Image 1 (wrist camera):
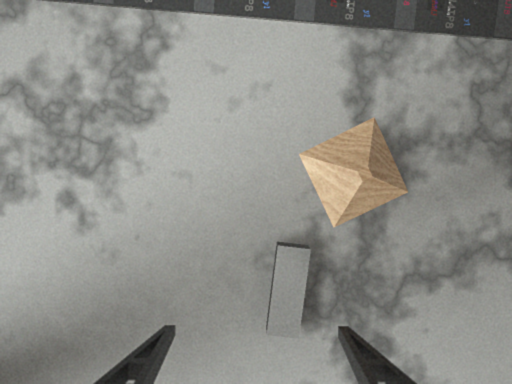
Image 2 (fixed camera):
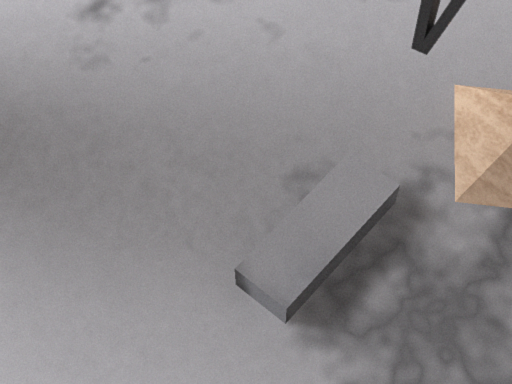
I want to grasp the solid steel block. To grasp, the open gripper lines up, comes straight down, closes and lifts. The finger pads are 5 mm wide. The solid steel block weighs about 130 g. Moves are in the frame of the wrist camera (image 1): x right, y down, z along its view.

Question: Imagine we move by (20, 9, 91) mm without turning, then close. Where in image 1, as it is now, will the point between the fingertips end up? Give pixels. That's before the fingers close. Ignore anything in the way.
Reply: (284, 288)

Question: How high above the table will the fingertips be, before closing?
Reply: 4 mm

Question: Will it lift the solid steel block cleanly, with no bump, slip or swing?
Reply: Yes

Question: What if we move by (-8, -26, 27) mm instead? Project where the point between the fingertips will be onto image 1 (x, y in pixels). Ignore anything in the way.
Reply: (240, 256)
